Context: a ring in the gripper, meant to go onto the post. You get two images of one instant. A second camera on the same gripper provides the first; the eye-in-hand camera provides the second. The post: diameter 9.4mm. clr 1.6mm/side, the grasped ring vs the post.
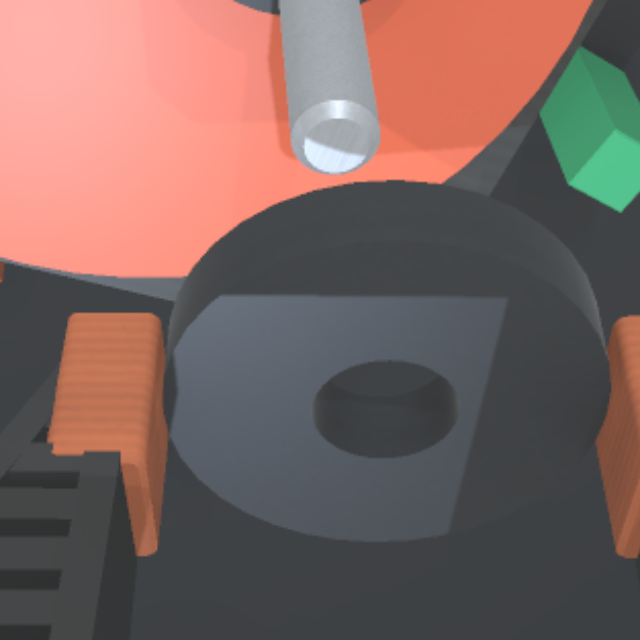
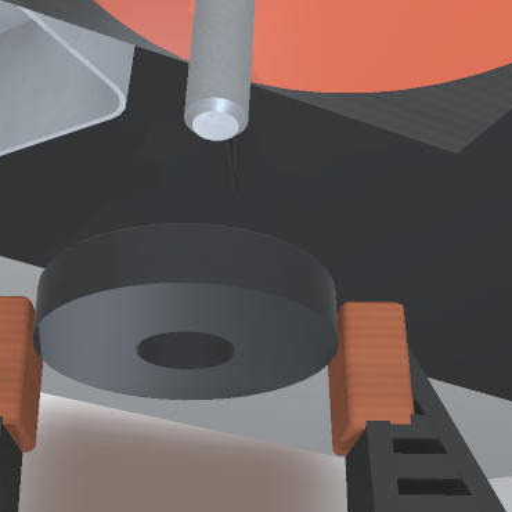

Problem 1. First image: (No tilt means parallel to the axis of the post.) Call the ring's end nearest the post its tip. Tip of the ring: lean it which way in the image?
Left
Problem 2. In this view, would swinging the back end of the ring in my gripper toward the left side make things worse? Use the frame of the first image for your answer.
Yes
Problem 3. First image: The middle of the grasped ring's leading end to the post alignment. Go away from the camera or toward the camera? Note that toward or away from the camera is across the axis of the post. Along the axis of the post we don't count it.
toward
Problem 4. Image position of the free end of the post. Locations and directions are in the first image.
[336, 145]
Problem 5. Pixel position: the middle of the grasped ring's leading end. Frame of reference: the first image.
[382, 349]
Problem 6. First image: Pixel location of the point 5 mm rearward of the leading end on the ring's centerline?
[384, 390]
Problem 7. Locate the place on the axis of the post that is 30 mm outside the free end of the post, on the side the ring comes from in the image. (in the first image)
[362, 353]
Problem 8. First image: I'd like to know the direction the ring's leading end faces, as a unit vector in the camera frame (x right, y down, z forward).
[0.00, -0.77, 0.64]
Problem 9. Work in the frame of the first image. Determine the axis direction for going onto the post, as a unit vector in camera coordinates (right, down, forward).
[-0.07, -0.76, 0.64]
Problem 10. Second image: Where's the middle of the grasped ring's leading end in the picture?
[186, 298]
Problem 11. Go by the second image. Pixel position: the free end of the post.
[215, 126]
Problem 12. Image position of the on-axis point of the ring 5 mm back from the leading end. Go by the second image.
[186, 333]
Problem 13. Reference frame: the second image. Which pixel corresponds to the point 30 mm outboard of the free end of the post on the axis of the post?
[200, 313]
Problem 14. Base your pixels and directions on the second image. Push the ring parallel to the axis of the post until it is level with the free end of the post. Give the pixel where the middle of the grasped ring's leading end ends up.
[202, 120]
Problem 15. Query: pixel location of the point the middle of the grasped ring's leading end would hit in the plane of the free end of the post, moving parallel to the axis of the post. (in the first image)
[355, 153]
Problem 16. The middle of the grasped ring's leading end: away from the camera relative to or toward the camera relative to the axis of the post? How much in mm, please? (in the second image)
toward, 1.0 mm
